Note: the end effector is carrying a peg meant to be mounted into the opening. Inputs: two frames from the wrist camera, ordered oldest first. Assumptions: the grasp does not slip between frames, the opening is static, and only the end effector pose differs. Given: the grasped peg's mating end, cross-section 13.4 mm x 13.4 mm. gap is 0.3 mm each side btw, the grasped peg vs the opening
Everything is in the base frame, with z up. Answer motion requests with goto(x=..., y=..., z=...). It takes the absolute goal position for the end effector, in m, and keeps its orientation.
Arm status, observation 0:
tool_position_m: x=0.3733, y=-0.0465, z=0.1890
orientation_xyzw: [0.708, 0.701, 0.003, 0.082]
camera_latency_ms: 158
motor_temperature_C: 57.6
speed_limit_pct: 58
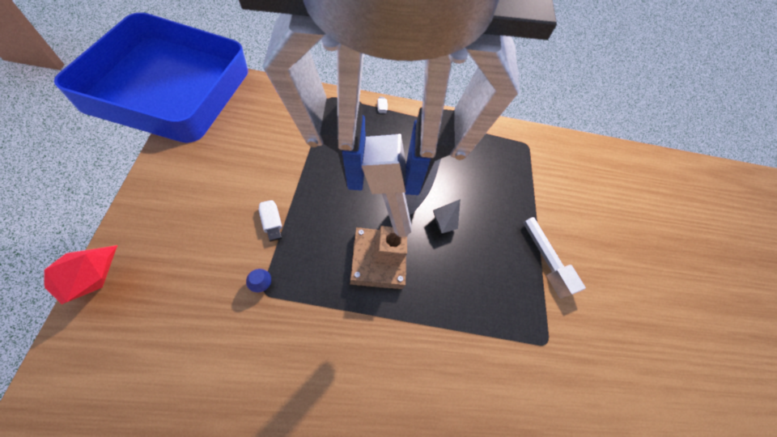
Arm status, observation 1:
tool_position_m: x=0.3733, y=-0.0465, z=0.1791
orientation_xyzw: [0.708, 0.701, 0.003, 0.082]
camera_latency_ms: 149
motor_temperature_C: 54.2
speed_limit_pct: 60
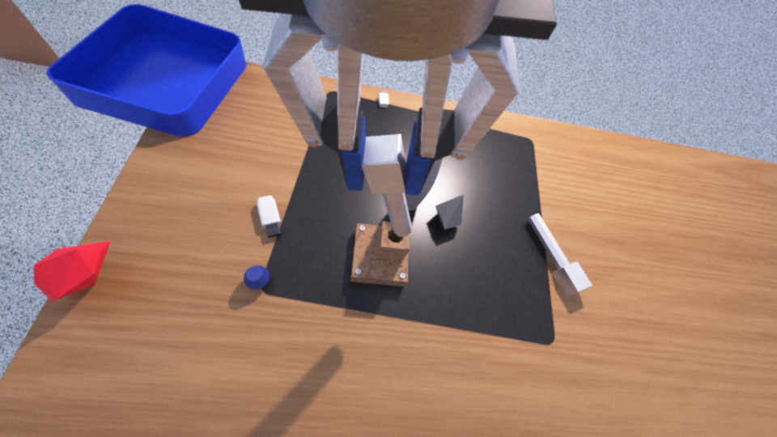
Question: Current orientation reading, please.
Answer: [0.708, 0.701, 0.003, 0.082]
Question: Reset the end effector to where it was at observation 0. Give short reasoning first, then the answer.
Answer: Now at x=0.3733, y=-0.0465, z=0.1791
Move by x=0.0000, y=0.0000, z=0.0099
x: 0.3733 + 0.0000 = 0.3733
y: -0.0465 + 0.0000 = -0.0465
z: 0.1791 + 0.0099 = 0.1890
So: goto(x=0.3733, y=-0.0465, z=0.1890)
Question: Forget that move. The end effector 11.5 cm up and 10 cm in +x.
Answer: goto(x=0.4733, y=-0.0465, z=0.2941)
